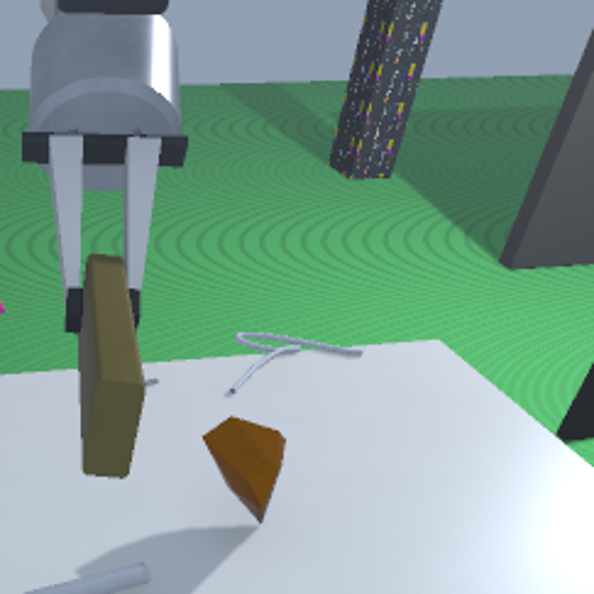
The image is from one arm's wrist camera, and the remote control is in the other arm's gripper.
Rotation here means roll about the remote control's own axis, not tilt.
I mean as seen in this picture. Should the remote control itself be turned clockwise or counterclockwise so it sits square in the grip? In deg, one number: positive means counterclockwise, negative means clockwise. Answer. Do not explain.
+4

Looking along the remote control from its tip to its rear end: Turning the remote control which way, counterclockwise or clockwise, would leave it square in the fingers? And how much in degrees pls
4° counterclockwise
